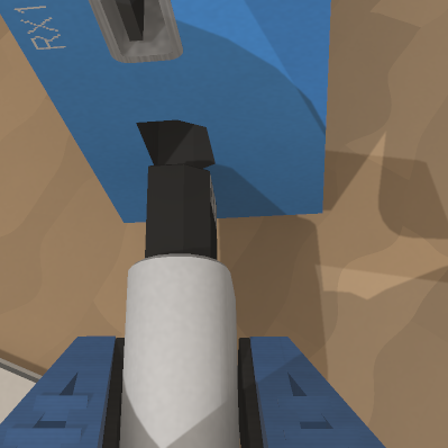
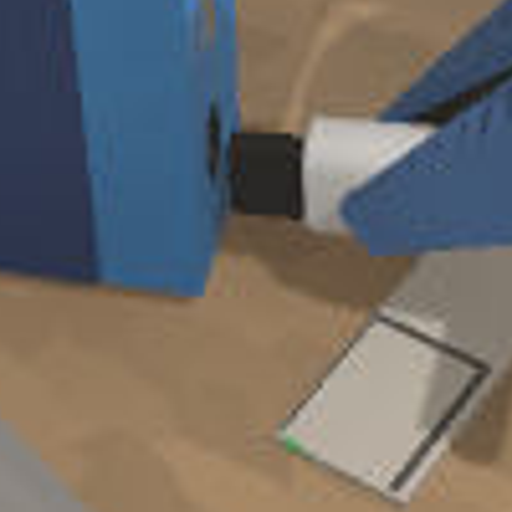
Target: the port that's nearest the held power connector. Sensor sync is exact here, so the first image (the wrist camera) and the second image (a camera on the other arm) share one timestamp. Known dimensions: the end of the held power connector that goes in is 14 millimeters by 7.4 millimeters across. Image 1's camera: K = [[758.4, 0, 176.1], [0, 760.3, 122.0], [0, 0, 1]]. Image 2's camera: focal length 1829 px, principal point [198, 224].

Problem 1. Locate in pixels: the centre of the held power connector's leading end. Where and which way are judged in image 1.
[184, 188]
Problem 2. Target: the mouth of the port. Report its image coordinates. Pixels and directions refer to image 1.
[179, 148]
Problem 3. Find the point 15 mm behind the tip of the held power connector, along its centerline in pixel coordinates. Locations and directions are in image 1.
[184, 301]
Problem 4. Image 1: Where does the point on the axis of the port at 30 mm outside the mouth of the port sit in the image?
[177, 399]
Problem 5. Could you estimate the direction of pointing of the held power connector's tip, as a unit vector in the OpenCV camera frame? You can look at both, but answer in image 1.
[0.01, -0.85, 0.52]
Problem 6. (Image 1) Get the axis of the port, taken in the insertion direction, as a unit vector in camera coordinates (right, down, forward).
[0.01, -0.88, 0.48]
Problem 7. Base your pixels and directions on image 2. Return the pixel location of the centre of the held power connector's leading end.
[233, 166]
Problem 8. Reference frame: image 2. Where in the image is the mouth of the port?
[213, 139]
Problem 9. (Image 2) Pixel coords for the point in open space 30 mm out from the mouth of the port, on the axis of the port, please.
[396, 164]
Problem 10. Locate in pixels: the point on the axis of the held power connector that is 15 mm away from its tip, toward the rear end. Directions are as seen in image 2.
[323, 175]
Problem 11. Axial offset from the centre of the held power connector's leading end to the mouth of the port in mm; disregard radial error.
3.2 mm
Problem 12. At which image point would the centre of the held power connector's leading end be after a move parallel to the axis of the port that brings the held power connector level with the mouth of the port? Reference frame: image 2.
[214, 163]
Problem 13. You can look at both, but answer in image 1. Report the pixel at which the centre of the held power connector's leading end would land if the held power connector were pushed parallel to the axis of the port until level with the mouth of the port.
[184, 166]
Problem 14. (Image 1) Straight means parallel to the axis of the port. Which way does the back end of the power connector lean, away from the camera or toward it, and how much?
Toward the camera, 2.8 degrees.
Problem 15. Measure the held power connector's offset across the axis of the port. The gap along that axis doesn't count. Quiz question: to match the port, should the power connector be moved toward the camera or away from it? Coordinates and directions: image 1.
Toward it
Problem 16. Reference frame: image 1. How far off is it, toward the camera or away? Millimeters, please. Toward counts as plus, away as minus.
-5.3 mm
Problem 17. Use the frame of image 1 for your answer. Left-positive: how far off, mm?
-0.8 mm
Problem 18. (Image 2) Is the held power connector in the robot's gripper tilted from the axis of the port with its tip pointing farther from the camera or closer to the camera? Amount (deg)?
1.9° farther
